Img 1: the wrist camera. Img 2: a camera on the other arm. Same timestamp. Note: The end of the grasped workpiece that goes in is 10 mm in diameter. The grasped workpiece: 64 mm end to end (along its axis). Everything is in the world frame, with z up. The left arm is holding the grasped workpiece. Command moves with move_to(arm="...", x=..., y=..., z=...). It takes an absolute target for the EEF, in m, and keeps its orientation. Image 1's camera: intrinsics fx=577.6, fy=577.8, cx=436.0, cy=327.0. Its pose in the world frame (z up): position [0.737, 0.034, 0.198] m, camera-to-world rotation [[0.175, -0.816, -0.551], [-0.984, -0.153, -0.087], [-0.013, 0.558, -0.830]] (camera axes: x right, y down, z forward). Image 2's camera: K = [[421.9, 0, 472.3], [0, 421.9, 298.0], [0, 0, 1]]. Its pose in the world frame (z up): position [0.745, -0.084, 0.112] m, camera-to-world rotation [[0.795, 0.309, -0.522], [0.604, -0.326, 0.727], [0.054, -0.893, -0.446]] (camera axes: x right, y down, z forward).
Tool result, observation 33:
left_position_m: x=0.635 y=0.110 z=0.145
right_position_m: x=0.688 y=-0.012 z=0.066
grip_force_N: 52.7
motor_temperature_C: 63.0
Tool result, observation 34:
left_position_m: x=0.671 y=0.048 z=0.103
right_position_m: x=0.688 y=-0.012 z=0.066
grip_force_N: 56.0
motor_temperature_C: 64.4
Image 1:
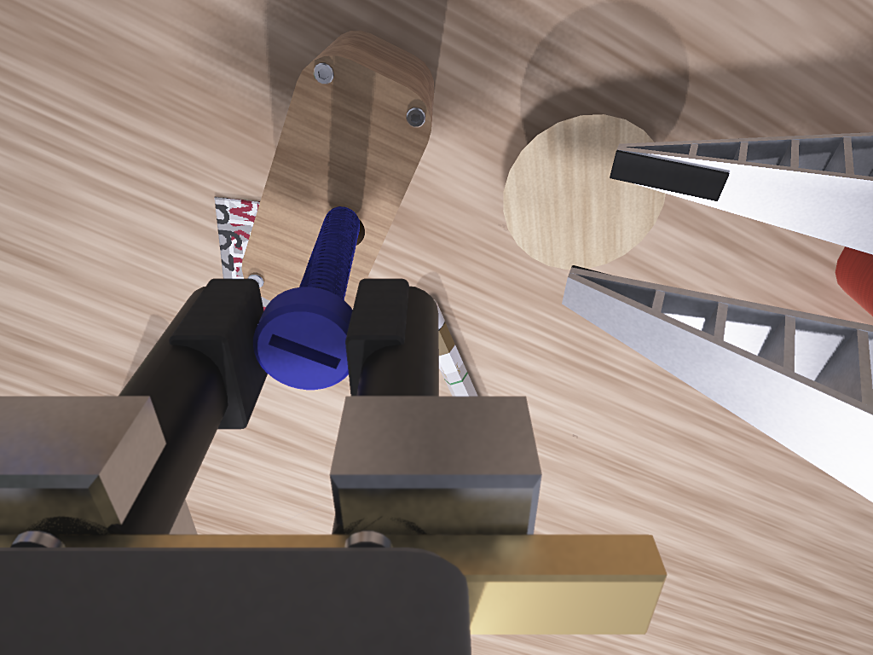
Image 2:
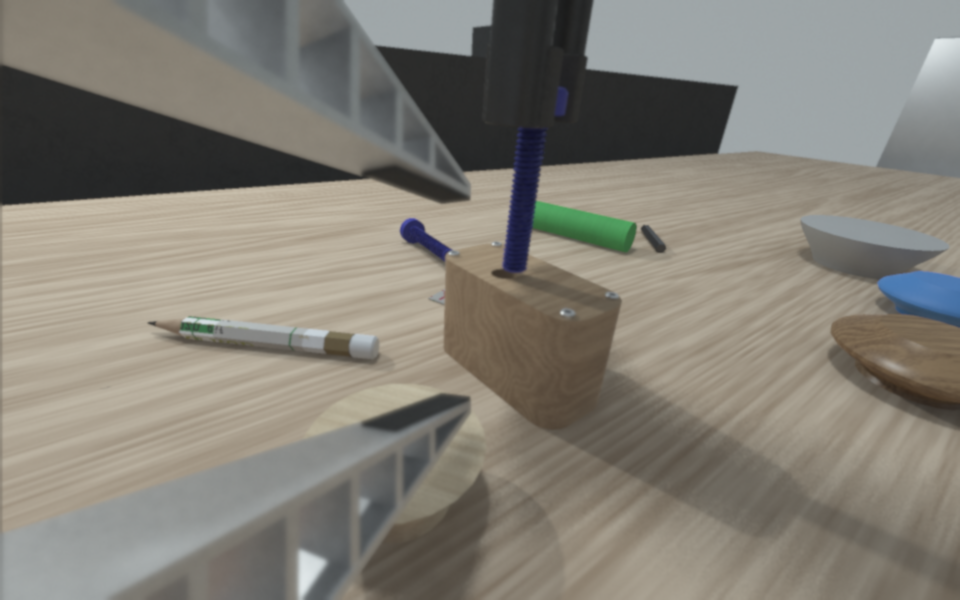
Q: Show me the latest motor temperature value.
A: 64.4 C
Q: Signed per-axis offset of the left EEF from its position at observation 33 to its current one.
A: x=0.036 y=-0.062 z=-0.042
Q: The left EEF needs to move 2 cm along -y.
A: move_to(arm="left", x=0.671, y=0.028, z=0.103)
